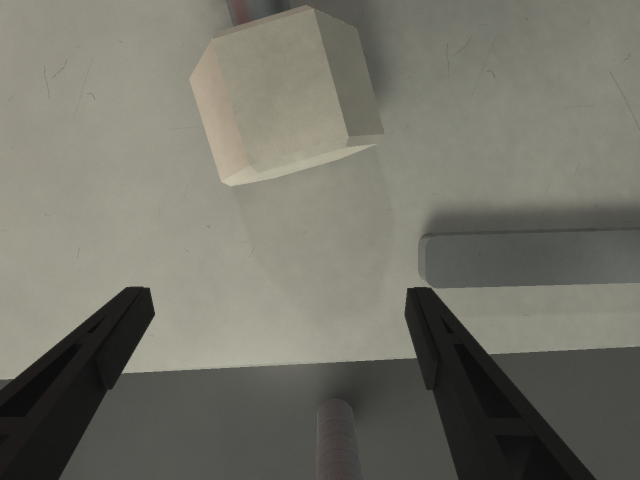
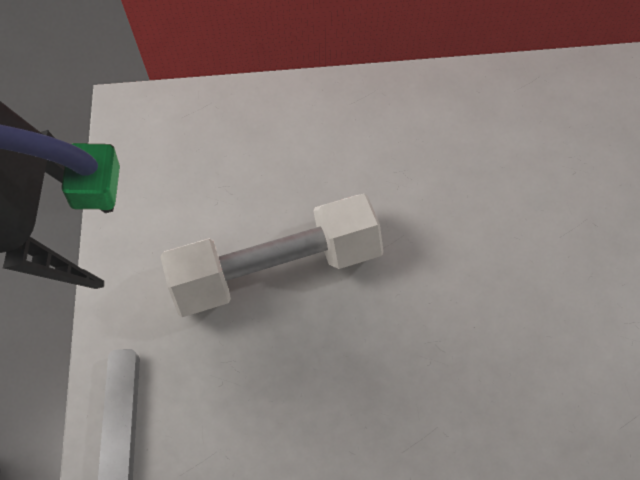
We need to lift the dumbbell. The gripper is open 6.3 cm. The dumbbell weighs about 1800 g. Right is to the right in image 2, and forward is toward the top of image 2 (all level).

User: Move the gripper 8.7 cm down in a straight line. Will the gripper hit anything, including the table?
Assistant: No.
